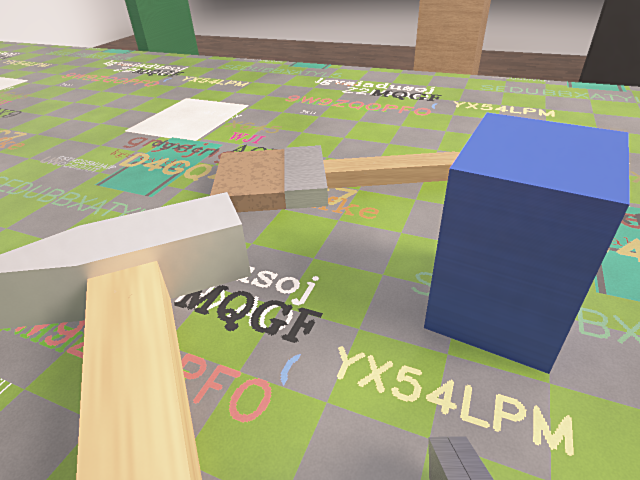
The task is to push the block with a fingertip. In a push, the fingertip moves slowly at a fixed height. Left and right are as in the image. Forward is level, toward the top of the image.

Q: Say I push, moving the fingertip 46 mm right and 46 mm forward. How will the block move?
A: It slides, and turns counterclockwise by about 15° (seen from above).

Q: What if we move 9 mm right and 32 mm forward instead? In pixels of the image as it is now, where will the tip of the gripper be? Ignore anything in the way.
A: [450, 365]

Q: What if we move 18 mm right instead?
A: [508, 455]
